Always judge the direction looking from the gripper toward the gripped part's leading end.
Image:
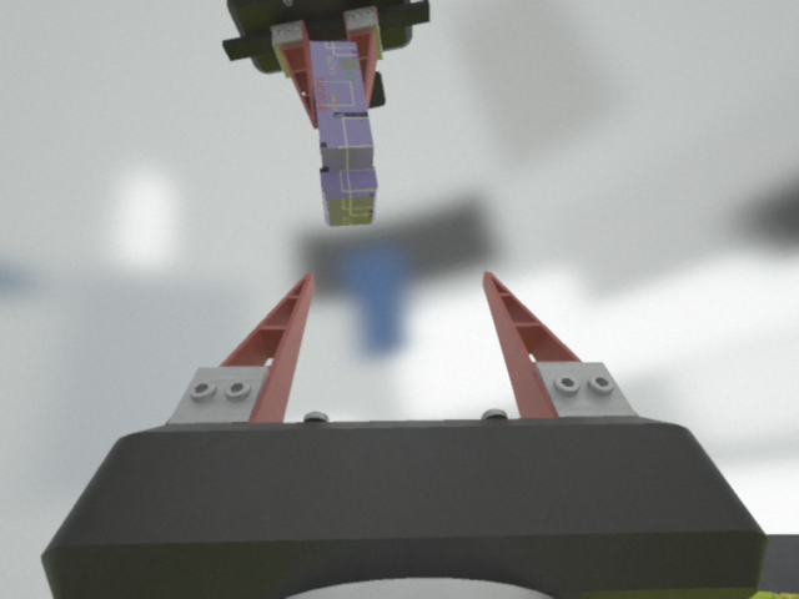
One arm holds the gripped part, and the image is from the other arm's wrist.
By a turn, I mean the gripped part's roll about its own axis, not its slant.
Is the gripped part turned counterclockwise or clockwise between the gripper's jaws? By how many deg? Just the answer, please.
12 degrees counterclockwise
